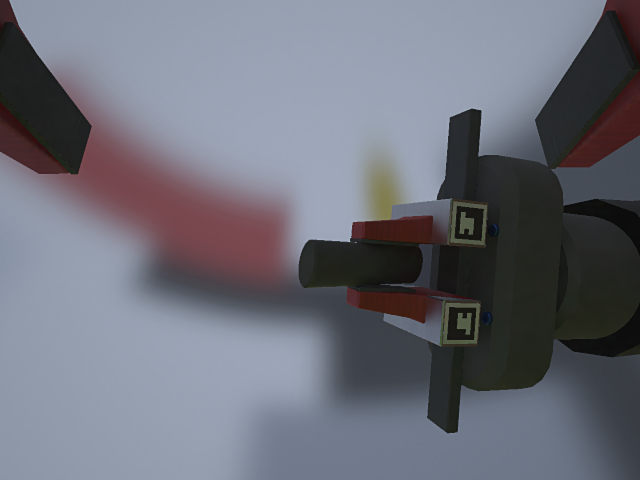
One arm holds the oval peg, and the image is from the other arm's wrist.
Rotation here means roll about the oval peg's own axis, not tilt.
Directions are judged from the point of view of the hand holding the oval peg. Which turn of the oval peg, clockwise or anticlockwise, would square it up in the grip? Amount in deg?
clockwise, 8°
